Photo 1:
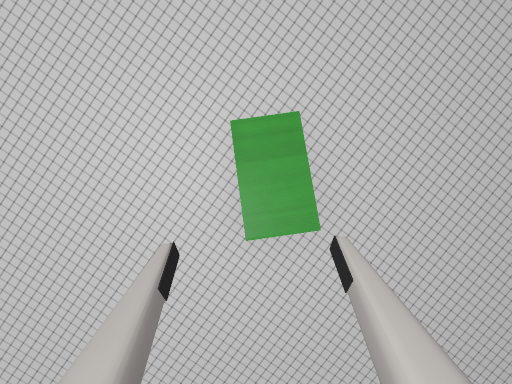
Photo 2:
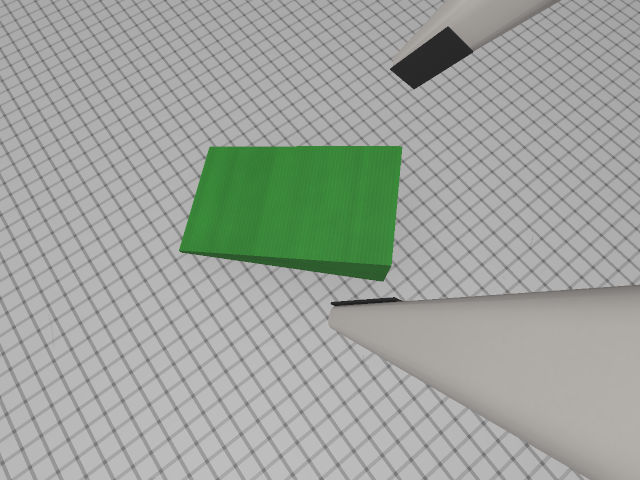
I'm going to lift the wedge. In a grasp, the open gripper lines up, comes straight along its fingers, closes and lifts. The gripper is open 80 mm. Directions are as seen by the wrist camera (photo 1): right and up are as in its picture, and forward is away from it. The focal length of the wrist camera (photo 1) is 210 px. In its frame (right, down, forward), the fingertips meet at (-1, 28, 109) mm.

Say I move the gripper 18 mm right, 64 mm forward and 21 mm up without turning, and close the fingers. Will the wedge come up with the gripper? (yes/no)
yes

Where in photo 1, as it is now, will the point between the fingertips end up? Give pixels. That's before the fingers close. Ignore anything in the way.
(276, 200)
